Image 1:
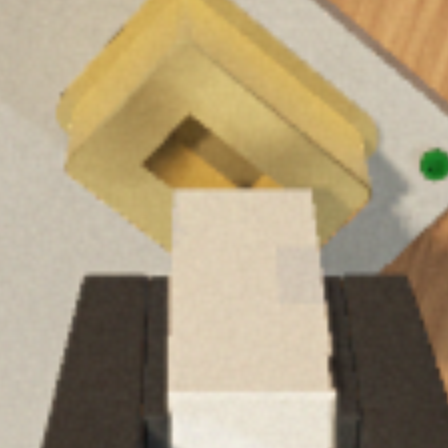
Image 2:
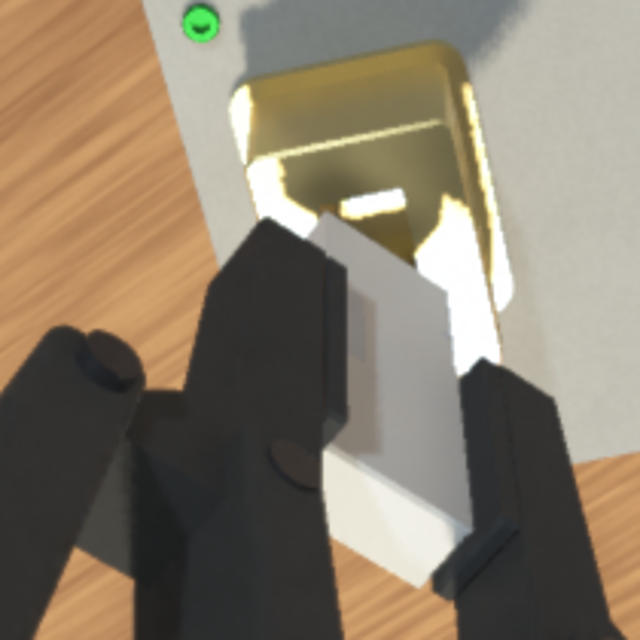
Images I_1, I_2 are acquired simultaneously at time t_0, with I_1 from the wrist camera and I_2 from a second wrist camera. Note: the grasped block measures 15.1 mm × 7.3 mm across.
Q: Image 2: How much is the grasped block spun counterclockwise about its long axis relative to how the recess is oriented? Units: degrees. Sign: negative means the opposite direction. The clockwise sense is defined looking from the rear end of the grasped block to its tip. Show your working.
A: Across its tip, its midline runs from (308, 237) to (422, 311)
Matched to the recess, that would run from (350, 212) to (380, 335)
So it's rolled about 41° counterclockwise
So: 41
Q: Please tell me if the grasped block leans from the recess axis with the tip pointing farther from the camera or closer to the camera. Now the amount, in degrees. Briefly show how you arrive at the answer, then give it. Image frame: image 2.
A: If it were straight, the grasped block would be seen about 28° from end-on
It's seen about 28° from end-on
Its rear end leans 28 - 28 = 0°
So: 0°
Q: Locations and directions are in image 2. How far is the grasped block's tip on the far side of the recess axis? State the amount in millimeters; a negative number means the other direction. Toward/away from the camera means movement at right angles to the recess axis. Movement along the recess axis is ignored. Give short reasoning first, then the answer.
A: Image 2: tip at (365, 275), recess at (377, 267)
Image 1: tip at (242, 217), recess at (219, 182)
Let g be the gap along the axis, d the offset away from image 2's camera, and s the offset to the right in image 2
s ≈ -1.2 mm
In image 2 it looks 0.7 mm out along the axis: 0.47 g + 0.88 d + 0.01 s = 0.7
In image 1 it looks 4.0 mm out along the axis: 0.44 g - 0.72 d + 0.54 s = 4.0
Solving: g = 6.3 mm, d = -2.6 mm
So: -2.6
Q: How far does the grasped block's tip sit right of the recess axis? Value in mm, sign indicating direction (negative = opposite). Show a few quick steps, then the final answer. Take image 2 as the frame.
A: Tip at (365, 275), recess at (377, 267)
Gap along the axis ≈ 6.4 mm
Pushed straight in, it lands at (365, 245)
Its miss has a component of 11.4 px left
Scale that way ≈ 9.77 px/mm
Offset = 11.4 / 9.77 = 1.2 mm
So: -1.2
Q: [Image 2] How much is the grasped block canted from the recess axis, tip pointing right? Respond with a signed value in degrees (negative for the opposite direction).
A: 0
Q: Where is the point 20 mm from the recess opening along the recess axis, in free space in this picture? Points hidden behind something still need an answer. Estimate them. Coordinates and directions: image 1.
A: (220, 266)
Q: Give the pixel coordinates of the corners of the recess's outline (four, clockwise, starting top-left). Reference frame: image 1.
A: (189, 113), (296, 199), (247, 248), (140, 164)
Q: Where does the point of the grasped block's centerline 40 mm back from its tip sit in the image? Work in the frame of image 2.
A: (372, 506)
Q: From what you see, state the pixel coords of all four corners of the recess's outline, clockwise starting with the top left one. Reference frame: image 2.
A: (319, 206), (400, 189), (432, 326), (354, 341)
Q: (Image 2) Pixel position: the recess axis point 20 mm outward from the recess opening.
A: (381, 367)
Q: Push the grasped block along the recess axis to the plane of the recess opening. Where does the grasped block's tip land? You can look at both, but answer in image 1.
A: (240, 192)
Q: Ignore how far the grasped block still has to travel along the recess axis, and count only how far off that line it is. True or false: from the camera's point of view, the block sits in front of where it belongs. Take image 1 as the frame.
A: False
